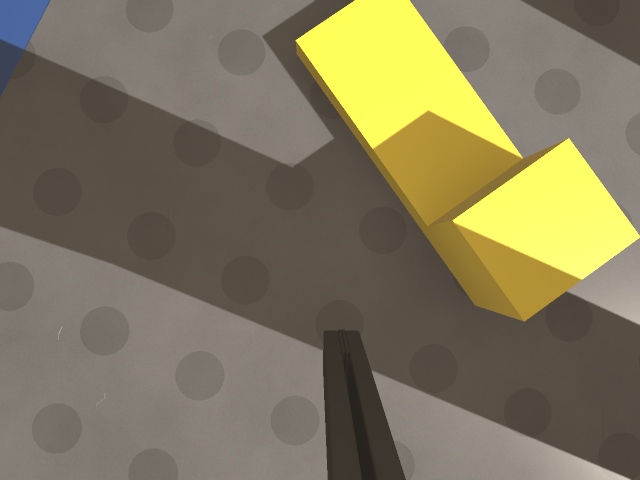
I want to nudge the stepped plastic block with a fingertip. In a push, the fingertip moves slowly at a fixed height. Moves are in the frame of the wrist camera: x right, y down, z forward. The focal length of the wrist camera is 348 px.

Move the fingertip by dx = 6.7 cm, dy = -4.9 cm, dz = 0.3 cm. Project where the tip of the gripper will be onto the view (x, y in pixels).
[523, 210]

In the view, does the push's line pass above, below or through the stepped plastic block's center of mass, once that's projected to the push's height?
Below it

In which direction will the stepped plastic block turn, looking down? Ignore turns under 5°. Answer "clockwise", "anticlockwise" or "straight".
anticlockwise
